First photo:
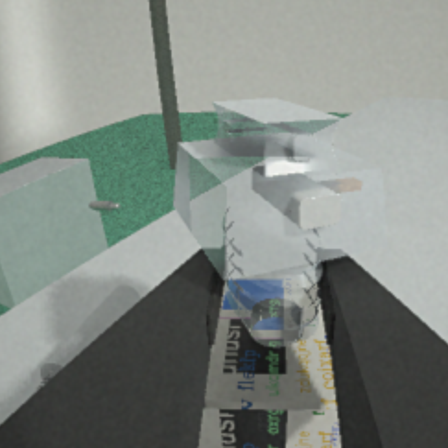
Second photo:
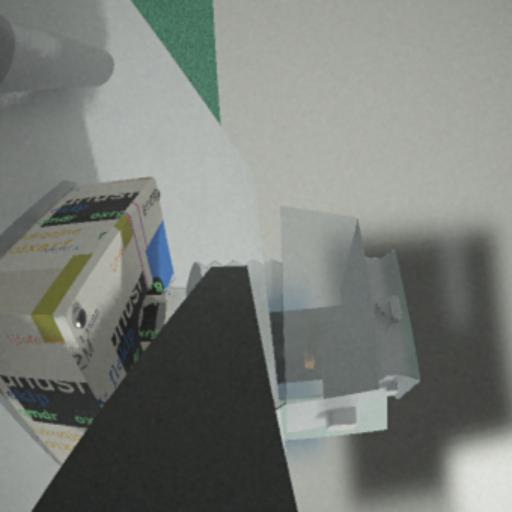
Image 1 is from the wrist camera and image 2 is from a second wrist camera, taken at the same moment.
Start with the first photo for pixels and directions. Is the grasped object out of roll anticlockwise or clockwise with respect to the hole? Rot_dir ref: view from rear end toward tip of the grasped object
Anticlockwise

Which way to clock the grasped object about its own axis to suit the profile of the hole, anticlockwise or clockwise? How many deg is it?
Clockwise, 24°

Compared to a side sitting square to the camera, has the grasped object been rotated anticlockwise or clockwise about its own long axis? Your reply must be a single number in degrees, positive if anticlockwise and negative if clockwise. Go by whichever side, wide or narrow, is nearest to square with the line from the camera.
24

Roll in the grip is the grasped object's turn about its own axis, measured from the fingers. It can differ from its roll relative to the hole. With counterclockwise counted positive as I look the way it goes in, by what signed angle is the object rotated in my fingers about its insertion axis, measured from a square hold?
24°

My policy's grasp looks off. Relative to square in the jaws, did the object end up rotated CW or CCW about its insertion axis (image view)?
CCW

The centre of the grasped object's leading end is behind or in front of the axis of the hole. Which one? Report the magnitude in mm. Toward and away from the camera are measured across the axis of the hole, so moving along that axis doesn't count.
In front, 12 mm

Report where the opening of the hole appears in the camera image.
[276, 320]

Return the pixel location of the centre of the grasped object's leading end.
[269, 323]

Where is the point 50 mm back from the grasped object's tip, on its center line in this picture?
[269, 190]

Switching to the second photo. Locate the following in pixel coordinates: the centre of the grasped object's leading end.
[164, 332]

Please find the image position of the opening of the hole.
[153, 315]

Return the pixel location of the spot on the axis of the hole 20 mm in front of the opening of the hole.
[207, 314]

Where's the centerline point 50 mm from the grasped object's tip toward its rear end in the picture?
[319, 328]

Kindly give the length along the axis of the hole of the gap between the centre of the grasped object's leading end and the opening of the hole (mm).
7 mm

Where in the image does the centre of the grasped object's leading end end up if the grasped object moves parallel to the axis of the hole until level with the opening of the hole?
[143, 332]

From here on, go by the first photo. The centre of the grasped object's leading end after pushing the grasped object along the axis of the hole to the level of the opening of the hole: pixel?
[269, 339]
